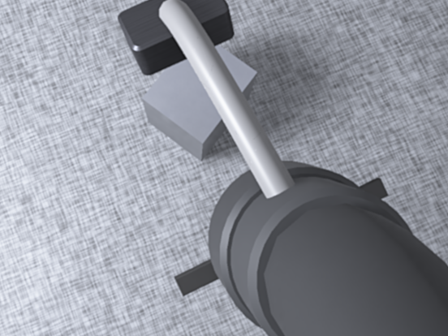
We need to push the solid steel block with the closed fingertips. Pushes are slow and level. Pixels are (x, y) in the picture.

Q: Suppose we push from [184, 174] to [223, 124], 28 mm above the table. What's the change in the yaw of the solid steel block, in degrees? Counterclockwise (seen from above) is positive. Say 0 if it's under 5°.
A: 35
